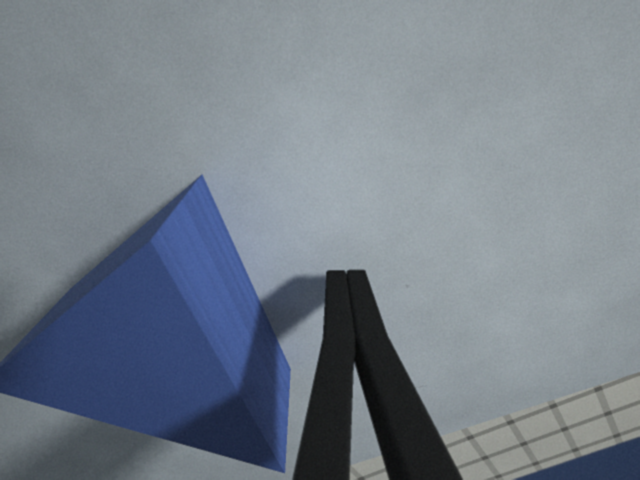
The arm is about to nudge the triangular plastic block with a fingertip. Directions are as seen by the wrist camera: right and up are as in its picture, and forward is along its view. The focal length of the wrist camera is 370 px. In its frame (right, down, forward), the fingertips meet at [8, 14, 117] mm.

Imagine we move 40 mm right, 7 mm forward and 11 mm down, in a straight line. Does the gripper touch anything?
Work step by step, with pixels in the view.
Path of the gripper's tip: [345, 284] to [462, 314]
Height above the table: 11 mm to 11 mm
Nothing is in the way.
Answer: No.
